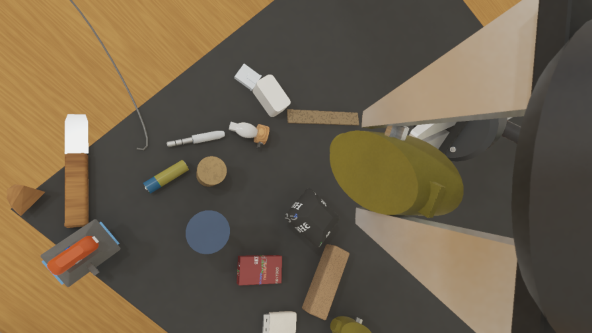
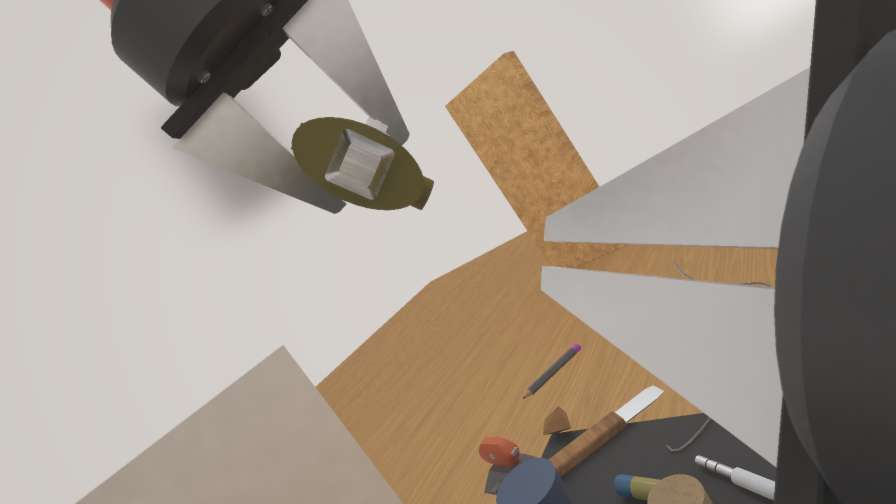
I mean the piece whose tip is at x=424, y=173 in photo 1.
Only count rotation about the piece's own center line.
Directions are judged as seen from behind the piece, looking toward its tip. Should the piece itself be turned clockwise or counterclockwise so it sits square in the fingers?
counterclockwise
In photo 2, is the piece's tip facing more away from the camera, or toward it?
toward
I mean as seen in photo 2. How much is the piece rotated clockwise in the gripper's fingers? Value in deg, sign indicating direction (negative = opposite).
-20
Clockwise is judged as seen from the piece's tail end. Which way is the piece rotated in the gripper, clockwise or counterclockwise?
clockwise
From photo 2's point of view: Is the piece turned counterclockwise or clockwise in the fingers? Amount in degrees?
20° counterclockwise
